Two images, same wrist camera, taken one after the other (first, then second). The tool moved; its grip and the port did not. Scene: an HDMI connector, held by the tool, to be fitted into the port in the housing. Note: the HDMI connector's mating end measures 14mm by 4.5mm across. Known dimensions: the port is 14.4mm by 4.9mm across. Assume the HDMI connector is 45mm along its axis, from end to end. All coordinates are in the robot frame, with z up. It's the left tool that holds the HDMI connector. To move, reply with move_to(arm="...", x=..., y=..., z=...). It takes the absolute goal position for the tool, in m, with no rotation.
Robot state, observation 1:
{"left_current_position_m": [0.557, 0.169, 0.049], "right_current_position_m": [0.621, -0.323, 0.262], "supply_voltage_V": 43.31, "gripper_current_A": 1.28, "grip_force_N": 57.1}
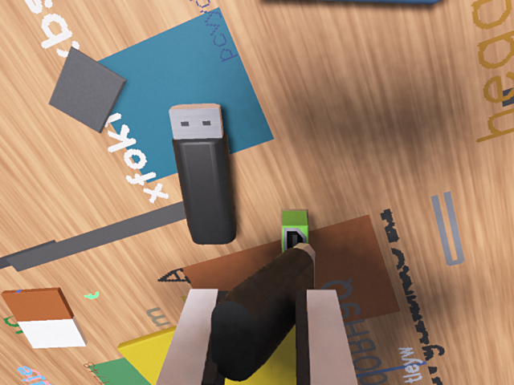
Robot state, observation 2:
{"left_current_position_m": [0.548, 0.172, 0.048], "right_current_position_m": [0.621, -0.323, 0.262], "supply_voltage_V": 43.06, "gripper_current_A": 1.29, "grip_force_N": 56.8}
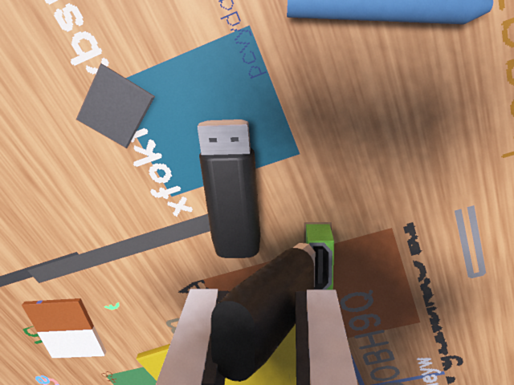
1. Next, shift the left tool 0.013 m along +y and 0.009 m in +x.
move_to(arm="left", x=0.557, y=0.185, z=0.048)
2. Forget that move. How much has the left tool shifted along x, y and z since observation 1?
[-0.009, 0.003, -0.001]
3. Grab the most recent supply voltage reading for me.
43.06 V
